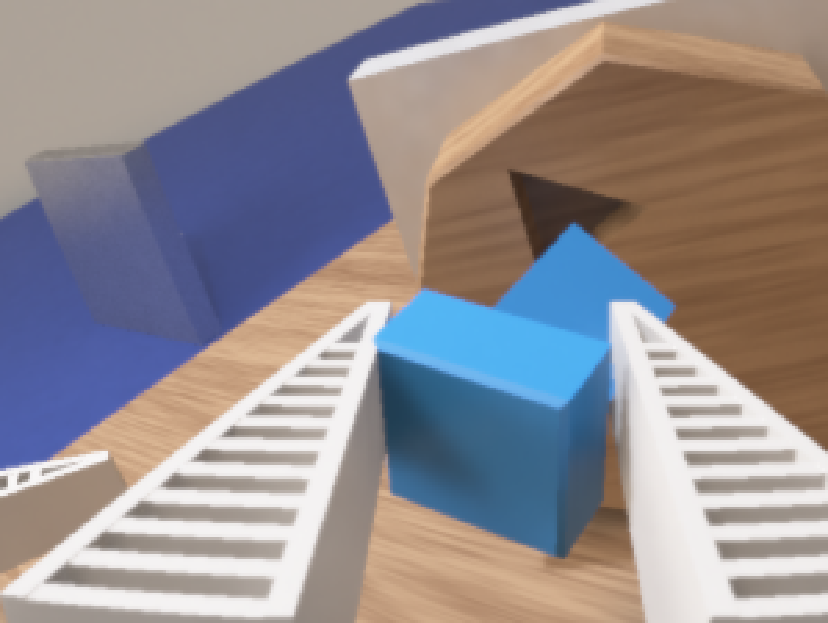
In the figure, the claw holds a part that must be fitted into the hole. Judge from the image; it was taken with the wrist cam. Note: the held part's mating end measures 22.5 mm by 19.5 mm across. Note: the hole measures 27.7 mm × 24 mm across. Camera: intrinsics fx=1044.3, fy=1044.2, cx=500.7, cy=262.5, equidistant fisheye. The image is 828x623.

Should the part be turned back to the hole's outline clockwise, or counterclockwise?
counterclockwise

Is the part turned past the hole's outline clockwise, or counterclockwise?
clockwise

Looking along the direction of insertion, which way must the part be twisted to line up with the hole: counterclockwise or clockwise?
counterclockwise

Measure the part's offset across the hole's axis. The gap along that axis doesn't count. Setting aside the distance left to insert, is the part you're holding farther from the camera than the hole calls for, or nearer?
Farther

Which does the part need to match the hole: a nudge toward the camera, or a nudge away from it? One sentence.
It needs a nudge toward the camera.

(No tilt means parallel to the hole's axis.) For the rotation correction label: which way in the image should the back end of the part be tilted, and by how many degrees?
Right, 23°

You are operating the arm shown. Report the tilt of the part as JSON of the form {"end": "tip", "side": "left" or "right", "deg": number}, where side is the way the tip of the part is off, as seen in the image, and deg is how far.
{"end": "tip", "side": "right", "deg": 23}

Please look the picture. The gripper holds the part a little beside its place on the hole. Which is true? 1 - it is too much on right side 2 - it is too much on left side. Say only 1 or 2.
1

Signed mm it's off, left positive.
-8.3 mm

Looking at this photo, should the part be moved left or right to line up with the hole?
It should be moved left.

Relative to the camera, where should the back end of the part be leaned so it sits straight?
Toward the camera

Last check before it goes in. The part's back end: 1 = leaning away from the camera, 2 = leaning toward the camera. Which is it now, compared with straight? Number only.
1
